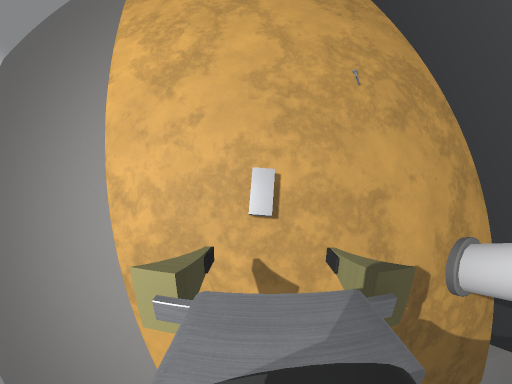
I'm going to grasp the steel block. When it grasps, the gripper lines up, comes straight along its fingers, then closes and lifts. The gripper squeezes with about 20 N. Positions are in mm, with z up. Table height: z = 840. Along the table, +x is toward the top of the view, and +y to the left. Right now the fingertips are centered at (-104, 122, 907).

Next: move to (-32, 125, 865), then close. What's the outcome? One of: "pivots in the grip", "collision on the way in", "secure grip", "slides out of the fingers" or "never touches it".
never touches it

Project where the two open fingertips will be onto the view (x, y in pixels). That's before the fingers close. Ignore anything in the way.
(220, 175) and (307, 176)

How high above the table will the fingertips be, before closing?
25 mm

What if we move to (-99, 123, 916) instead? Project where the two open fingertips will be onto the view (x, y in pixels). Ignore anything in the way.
(210, 247) and (328, 248)
